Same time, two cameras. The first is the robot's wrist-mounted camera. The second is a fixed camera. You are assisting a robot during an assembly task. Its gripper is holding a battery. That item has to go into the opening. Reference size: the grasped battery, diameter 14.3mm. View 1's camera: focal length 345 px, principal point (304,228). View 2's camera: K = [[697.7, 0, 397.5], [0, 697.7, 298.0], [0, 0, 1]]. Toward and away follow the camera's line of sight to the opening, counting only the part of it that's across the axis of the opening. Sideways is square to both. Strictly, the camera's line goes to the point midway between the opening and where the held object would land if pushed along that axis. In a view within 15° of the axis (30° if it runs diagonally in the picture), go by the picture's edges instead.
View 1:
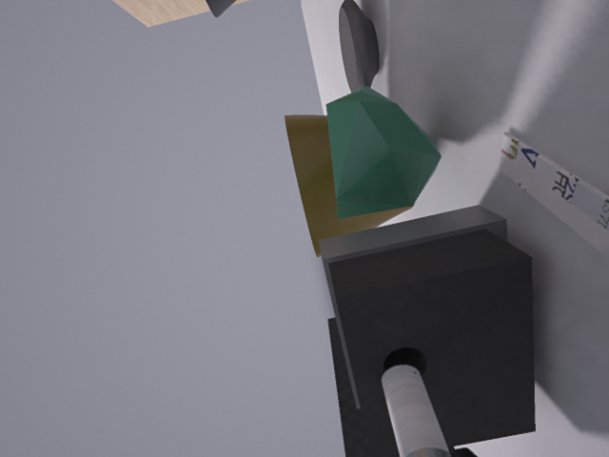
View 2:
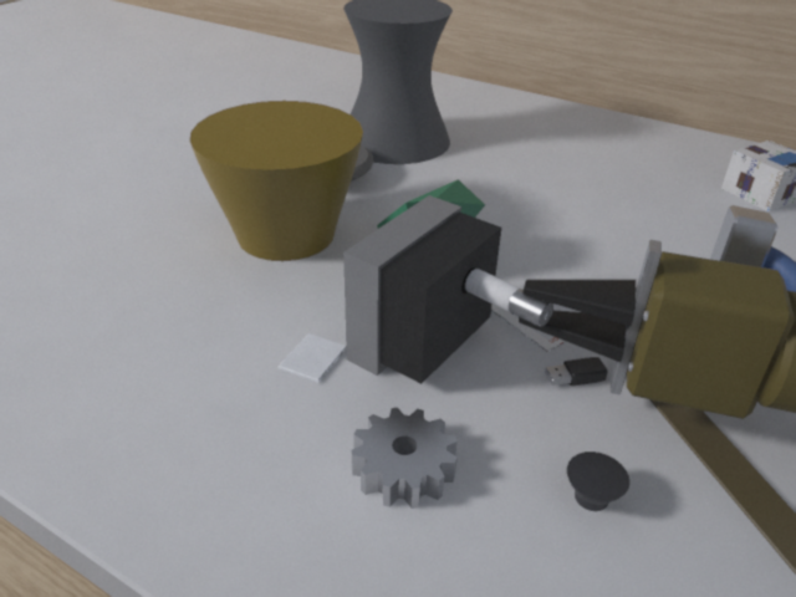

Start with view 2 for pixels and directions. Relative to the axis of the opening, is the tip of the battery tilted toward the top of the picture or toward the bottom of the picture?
Up
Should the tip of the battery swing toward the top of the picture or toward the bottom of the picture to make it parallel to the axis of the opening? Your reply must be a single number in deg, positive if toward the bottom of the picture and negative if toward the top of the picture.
3
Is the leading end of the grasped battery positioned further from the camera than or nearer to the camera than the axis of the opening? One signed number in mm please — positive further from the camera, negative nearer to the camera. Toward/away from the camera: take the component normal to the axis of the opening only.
-3.4
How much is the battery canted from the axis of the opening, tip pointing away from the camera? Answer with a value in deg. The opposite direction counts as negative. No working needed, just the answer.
7
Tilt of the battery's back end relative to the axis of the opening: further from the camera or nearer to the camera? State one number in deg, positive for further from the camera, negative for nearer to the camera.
-7
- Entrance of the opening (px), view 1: (405,365)
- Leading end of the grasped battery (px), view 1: (400,378)
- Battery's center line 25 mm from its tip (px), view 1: (421,445)
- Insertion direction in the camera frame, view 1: [-0.02, -0.31, 0.95]
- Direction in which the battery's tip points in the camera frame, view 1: [-0.01, -0.44, 0.90]
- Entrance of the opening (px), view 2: (469,280)
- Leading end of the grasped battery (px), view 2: (472,280)
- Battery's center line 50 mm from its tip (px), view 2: (546,314)
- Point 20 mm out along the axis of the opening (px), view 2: (499,293)
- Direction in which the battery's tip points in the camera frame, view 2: [-0.73, -0.39, 0.57]
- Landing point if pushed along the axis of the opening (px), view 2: (467,278)
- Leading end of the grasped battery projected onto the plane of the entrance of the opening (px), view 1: (398,371)
